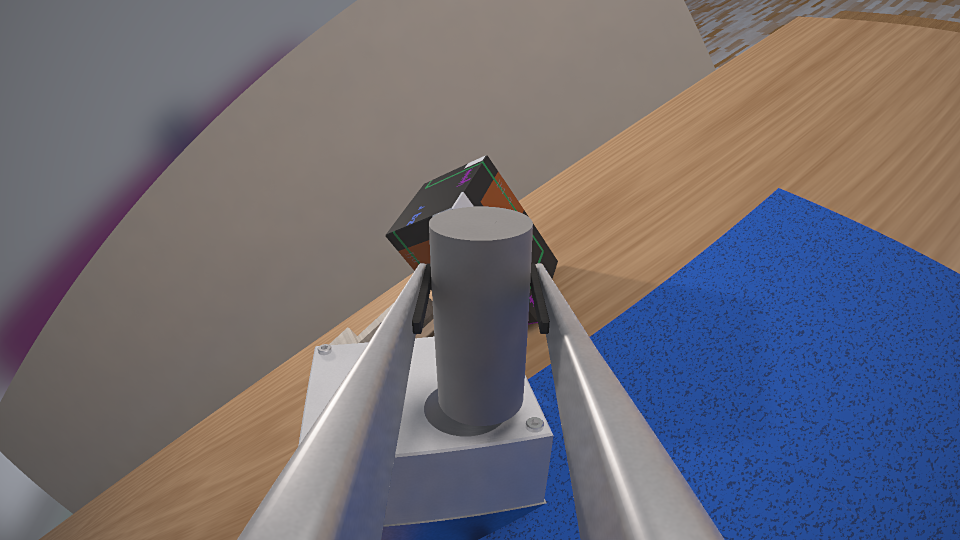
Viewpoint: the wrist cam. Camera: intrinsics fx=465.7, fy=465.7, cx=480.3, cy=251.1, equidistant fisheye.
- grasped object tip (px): [480, 397]
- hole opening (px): [466, 406]
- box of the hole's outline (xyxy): [423, 380, 508, 436]
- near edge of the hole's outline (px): [466, 436]
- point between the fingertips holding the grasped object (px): [480, 268]
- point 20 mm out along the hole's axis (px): [465, 365]
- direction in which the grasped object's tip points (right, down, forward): [0.00, 0.92, 0.38]
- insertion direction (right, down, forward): [0.00, 0.92, 0.38]
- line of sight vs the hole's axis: 48°
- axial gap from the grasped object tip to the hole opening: 7.9 mm
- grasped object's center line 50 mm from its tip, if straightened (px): [480, 273]
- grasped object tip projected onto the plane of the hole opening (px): [480, 412]
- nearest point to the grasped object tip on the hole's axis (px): [465, 391]
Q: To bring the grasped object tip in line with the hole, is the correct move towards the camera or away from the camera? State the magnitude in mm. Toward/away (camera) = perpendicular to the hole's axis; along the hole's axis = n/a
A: away, 3.5 mm
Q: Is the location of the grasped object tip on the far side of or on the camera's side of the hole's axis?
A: camera's side
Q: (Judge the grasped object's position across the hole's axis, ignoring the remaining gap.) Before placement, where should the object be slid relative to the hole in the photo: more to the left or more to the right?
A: It should be slid more to the left.
